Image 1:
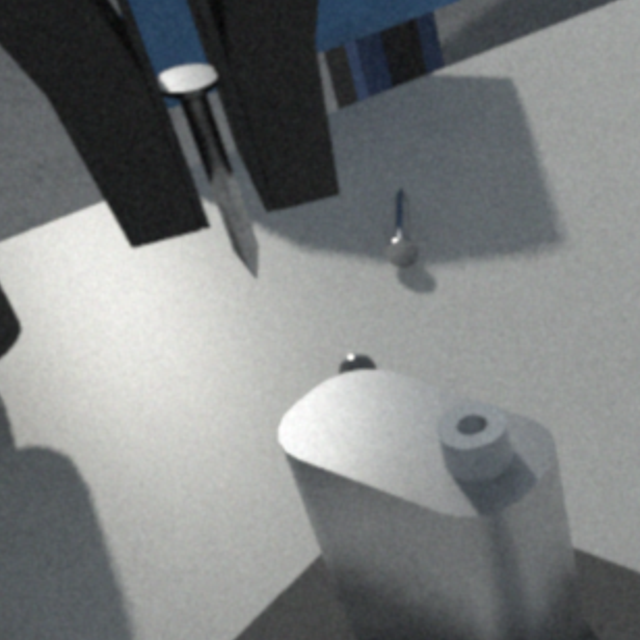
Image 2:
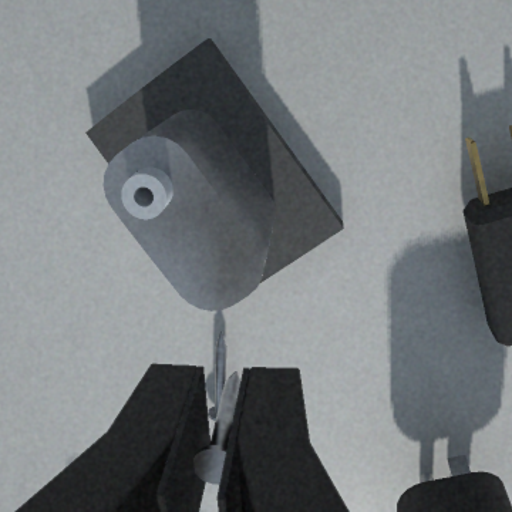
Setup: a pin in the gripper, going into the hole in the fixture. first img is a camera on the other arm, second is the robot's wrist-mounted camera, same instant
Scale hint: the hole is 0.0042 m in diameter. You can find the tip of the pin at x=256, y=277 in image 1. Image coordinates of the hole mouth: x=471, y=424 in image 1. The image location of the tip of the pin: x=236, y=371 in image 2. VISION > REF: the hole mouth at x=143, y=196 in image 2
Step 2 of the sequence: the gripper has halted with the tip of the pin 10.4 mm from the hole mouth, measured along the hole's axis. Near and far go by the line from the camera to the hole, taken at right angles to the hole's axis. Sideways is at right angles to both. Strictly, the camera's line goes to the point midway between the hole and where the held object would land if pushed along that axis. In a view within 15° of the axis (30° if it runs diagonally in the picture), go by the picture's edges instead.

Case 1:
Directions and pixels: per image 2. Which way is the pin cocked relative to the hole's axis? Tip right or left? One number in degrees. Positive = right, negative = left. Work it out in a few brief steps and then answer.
Tip at x=236, y=371
30 mm back along its center line: x=215, y=466
If it were straight, that would be at x=215, y=465
The difference has a component of 0.8 px right
At about 6.24 px/mm, that's 0.8 / 6.24 = 0.1 mm
Its tail end leans asin(0.1 / 30) = 0° that way
Final answer: 0
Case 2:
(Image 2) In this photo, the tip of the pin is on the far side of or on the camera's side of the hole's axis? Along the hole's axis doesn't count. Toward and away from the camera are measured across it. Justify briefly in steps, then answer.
Image 2: tip at x=236, y=371, hole at x=143, y=196
Image 1: tip at x=256, y=277, hole at x=471, y=424
Let g be the gap along the axis, d the offset away from image 2's camera, and s the offset to the right in image 2
s ≈ 31.6 mm
In image 2 it looks 12.9 mm out along the axis: 0.37 g + 0.88 d - 0.3 s = 12.9
In image 1 it looks 26.7 mm out along the axis: 0.76 g + 0.62 d + 0.18 s = 26.7
Solving: g = 10.5 mm, d = 21.0 mm
Final answer: Far side
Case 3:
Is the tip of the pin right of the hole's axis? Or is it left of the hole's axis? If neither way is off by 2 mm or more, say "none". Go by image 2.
Right
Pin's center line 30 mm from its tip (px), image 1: x=187, y=79
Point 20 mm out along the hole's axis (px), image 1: x=444, y=305
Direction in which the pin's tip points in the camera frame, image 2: [0.00, -0.23, 0.97]
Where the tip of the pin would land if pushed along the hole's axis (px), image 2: x=241, y=347
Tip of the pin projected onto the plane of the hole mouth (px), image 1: x=276, y=336
